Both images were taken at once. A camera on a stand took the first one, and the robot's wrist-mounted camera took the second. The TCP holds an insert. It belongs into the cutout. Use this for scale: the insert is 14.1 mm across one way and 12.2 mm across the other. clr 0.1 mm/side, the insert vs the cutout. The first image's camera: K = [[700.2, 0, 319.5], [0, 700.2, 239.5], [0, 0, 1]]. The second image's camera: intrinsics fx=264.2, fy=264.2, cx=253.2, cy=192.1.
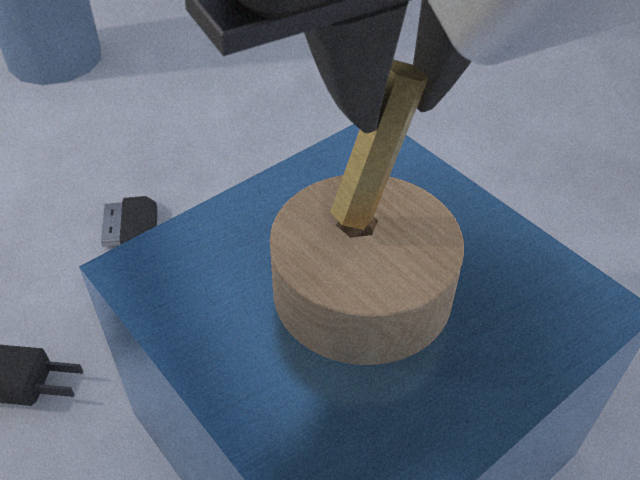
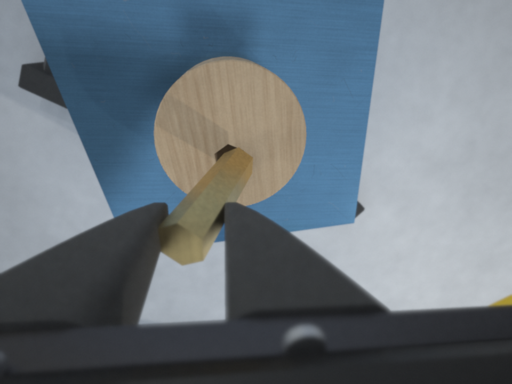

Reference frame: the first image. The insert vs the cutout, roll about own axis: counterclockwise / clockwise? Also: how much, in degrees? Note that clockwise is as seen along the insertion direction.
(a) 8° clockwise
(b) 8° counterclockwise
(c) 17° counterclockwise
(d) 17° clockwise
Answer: a
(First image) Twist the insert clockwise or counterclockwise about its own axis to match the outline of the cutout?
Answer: counterclockwise
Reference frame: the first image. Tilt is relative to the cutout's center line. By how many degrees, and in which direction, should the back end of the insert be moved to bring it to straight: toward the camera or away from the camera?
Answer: 14°, toward the camera
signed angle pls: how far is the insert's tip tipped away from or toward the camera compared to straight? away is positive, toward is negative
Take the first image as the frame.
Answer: -14°
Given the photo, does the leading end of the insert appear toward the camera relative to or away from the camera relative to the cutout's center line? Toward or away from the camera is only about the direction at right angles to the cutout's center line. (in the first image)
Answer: toward
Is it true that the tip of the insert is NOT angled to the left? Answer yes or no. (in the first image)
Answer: no
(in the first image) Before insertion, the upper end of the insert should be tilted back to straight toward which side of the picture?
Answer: Left
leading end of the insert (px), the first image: [350, 216]
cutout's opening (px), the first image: [357, 222]
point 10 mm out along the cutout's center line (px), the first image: [358, 201]
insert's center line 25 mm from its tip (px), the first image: [376, 150]
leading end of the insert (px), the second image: [238, 163]
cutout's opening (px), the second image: [230, 159]
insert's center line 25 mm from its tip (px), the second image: [216, 193]
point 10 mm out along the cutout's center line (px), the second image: [231, 169]
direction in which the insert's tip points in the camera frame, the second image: [0.23, -0.49, 0.84]
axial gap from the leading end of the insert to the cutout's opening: 5.1 mm
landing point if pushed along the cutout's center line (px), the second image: [237, 158]
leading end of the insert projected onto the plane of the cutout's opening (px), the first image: [350, 227]
